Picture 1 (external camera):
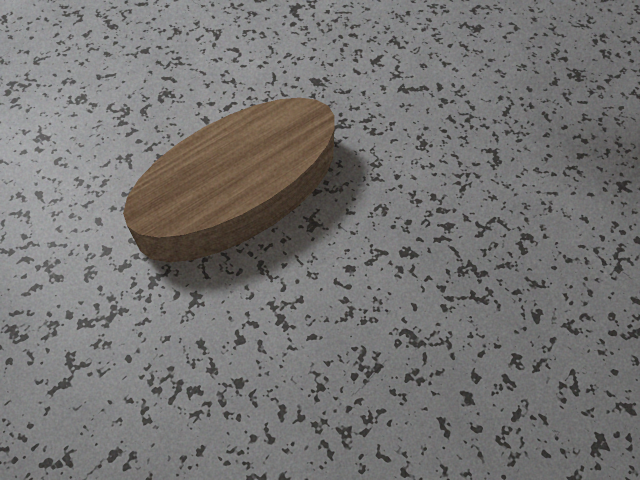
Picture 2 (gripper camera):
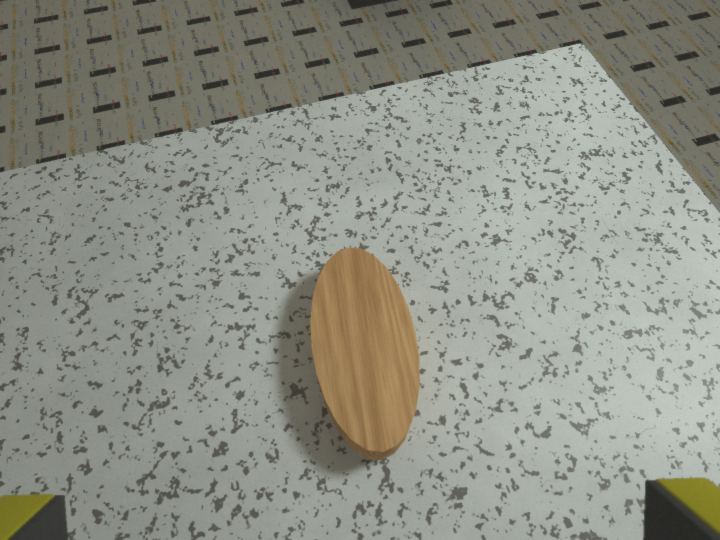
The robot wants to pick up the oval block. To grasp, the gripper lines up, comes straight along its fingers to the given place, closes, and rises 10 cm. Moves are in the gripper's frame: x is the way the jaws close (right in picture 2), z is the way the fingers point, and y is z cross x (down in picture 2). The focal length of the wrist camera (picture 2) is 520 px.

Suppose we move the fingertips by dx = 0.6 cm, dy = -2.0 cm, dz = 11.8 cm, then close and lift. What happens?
The fingers miss it, and close on air.

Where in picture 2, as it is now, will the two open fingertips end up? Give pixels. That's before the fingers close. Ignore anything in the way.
[237, 310] and [497, 305]

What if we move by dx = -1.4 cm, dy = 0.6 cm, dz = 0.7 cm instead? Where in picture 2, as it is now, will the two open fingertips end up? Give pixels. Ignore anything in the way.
[16, 538] and [552, 524]

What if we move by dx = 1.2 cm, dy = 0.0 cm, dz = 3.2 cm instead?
[190, 450] and [620, 440]
